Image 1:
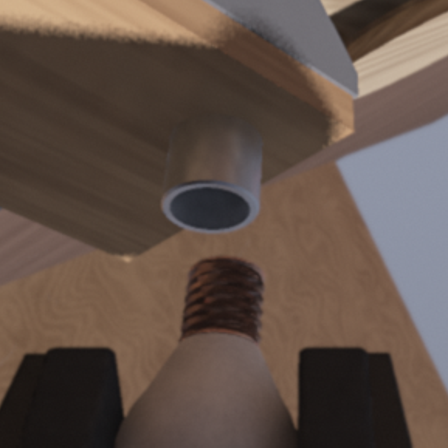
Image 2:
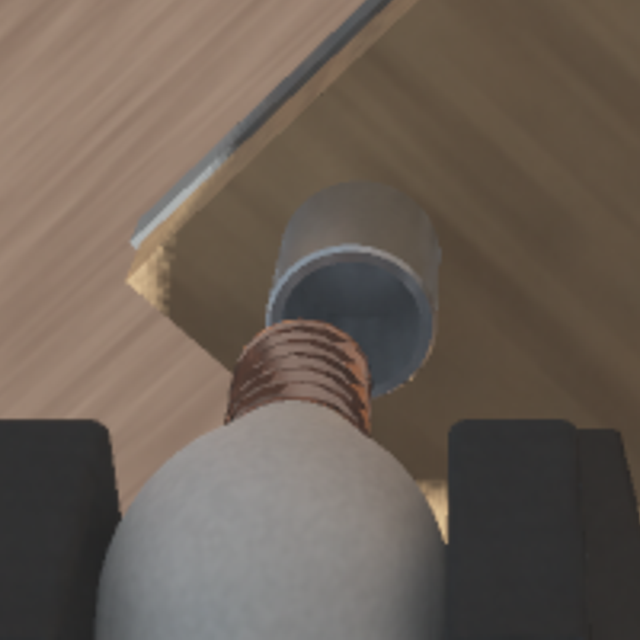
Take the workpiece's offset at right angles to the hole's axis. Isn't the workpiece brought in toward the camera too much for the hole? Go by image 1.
No
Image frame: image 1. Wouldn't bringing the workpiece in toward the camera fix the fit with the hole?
Yes
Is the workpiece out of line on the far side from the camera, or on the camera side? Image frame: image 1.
On the far side from the camera, 1.0 mm.
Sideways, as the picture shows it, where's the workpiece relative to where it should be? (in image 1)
Too far right
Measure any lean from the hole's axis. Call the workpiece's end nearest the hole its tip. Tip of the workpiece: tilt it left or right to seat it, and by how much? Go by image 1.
Left by 2°
